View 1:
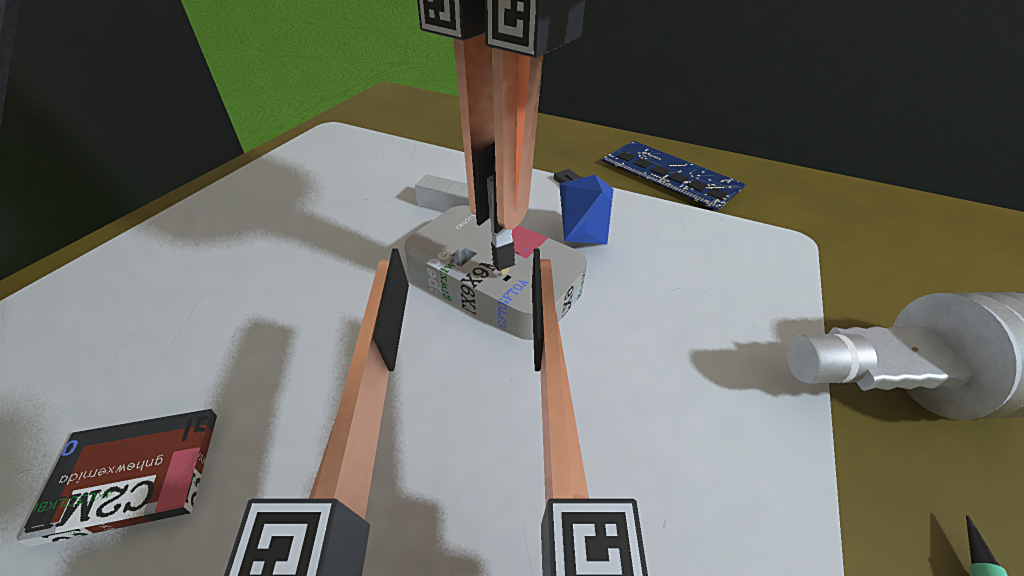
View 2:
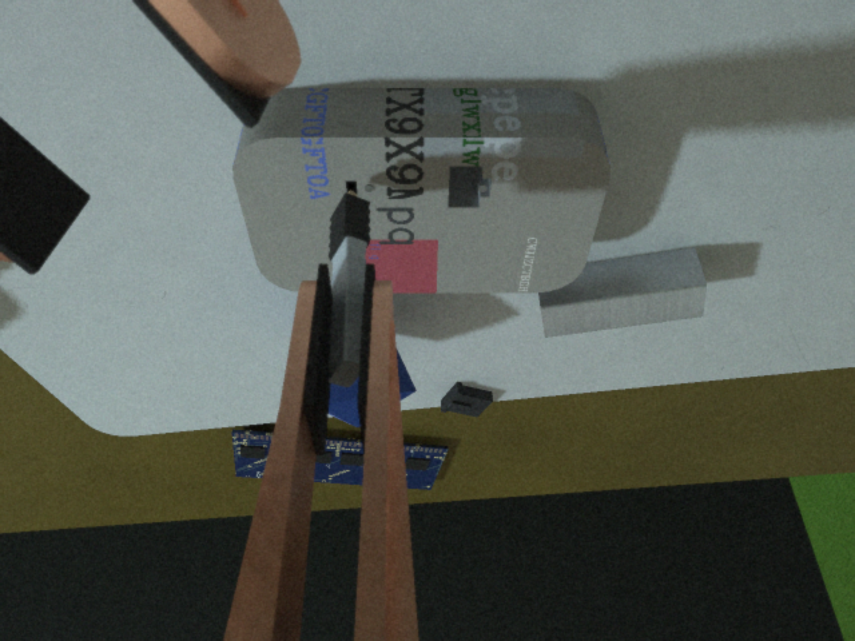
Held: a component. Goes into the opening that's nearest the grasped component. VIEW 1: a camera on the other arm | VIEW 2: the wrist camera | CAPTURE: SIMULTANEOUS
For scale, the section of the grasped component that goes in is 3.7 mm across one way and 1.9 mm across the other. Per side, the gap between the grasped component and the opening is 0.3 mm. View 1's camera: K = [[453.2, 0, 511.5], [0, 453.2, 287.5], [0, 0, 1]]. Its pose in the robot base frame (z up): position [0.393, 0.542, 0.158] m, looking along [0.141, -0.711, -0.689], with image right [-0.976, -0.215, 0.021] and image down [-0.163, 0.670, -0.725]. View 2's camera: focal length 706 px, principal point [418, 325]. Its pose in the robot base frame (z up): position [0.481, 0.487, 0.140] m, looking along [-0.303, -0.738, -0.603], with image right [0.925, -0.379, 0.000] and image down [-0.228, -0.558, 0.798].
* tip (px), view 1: [504, 273]
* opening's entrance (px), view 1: [507, 278]
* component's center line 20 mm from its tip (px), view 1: [502, 238]
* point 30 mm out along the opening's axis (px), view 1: [508, 224]
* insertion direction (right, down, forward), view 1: [-0.02, 0.72, 0.69]
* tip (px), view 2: [350, 193]
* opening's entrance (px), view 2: [351, 187]
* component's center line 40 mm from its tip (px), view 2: [347, 333]
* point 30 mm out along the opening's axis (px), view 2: [343, 288]
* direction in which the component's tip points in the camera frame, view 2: [-0.05, -0.77, 0.64]
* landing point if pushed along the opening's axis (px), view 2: [351, 181]
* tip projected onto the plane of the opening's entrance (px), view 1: [504, 280]
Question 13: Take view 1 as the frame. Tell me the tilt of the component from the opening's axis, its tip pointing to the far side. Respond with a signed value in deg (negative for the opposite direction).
0
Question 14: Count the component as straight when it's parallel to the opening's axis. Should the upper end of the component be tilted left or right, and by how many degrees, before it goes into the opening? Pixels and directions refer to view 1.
Right, 4 degrees
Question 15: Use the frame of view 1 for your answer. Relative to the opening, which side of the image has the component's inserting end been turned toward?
Right
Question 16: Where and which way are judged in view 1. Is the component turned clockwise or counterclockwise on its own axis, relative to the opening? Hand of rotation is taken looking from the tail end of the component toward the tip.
clockwise
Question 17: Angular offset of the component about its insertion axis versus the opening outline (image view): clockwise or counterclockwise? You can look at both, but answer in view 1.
clockwise
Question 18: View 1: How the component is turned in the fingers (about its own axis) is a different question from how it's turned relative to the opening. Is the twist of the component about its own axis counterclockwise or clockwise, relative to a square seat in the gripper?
clockwise
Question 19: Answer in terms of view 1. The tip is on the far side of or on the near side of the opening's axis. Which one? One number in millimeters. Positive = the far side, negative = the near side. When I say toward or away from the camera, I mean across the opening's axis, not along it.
-1.4
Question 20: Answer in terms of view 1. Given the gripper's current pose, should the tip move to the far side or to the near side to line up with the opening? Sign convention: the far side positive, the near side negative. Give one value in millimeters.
1.4
